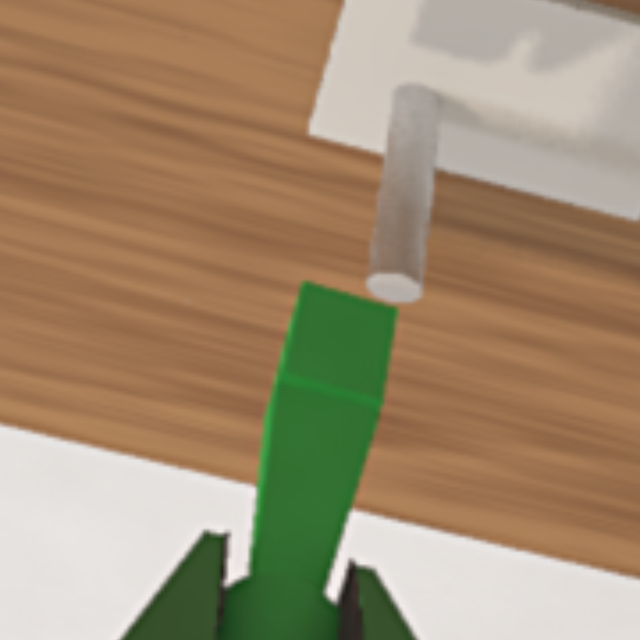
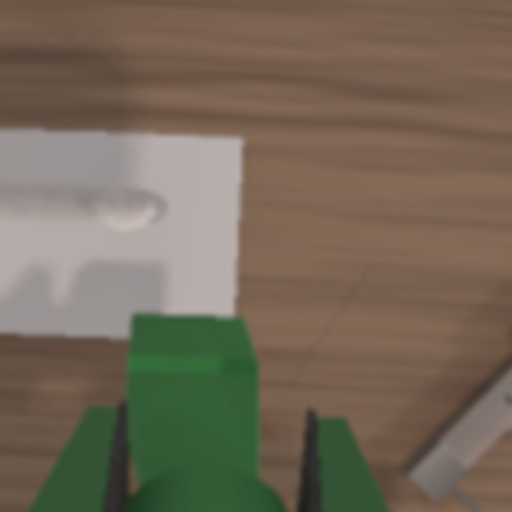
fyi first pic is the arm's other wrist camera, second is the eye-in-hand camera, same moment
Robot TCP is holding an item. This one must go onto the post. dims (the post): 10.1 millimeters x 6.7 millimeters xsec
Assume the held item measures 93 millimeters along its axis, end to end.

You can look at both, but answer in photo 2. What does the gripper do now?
Tilt the item's back end 2.7° left and 7.9° up in the image, pivoting on its leading end. Move the item 10.4 mm left and 19.8 mm up in the image. Then push it straight on.
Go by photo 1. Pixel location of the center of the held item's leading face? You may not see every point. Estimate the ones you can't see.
[341, 322]
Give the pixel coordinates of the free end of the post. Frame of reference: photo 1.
[394, 288]
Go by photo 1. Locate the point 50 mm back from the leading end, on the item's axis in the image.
[291, 561]
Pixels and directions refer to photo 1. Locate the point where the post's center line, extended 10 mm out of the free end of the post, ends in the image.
[388, 328]
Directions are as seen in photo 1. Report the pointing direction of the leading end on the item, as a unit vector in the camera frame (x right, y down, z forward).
[0.17, -0.76, 0.62]
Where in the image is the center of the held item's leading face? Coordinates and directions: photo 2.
[186, 356]
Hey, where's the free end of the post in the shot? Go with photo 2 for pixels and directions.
[123, 207]
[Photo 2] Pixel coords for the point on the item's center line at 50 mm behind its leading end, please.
[201, 494]
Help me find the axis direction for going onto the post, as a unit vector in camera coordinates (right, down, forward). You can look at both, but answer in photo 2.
[-0.03, -0.15, 0.99]
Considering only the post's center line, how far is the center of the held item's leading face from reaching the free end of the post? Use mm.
30.6 mm
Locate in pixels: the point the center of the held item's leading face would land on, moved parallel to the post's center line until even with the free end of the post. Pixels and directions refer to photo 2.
[190, 333]
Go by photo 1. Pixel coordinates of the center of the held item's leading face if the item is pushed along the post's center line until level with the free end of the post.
[361, 188]
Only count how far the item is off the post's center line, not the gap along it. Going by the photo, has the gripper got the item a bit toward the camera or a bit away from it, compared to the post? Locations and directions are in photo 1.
A bit toward the camera, 20.9 mm.
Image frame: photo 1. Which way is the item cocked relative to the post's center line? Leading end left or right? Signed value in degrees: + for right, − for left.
1.7
